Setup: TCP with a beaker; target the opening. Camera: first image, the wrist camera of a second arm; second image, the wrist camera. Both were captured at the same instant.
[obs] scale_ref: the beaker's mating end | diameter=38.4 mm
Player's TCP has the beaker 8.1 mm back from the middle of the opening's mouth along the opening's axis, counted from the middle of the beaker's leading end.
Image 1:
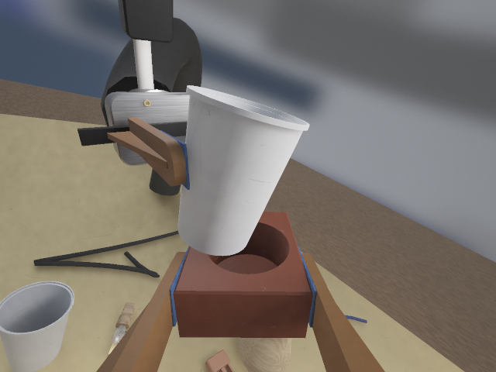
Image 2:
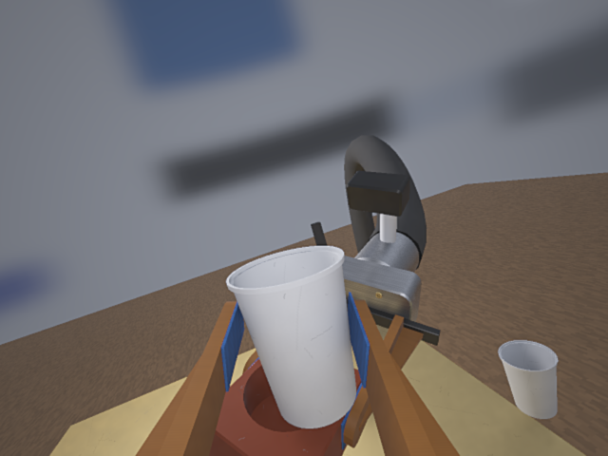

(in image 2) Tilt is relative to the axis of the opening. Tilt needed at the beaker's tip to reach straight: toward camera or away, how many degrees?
Away, 9°
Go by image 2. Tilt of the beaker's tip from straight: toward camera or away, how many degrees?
Toward, 9°
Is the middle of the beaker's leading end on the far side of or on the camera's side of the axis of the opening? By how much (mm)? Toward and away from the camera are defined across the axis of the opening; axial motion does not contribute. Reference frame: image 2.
10.2 mm to the camera's side
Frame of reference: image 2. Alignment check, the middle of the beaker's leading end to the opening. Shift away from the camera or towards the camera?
Away
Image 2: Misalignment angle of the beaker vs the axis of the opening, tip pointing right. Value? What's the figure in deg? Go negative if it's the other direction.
13
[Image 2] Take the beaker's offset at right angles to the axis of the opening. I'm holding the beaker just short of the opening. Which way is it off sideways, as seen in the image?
Right.
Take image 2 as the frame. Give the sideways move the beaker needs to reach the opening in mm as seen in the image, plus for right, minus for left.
-15.3 mm
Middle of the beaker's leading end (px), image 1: (214, 230)
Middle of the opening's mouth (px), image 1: (247, 243)
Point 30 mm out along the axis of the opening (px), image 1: (248, 194)
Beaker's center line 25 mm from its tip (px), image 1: (225, 190)
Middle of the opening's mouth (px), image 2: (287, 389)
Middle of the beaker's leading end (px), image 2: (317, 393)
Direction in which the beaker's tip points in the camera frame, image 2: [0.22, 0.96, 0.16]
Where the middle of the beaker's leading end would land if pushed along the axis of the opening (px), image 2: (316, 406)
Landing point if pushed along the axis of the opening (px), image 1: (214, 242)
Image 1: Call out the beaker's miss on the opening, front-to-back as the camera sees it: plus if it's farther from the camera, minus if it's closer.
+1.4 mm
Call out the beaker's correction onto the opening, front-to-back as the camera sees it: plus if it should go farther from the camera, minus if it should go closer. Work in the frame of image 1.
-1.4 mm
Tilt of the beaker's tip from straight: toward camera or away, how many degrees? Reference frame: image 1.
Away, 2°
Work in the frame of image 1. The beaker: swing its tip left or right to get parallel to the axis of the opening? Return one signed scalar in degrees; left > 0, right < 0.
-16
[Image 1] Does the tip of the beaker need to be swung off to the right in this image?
Yes.
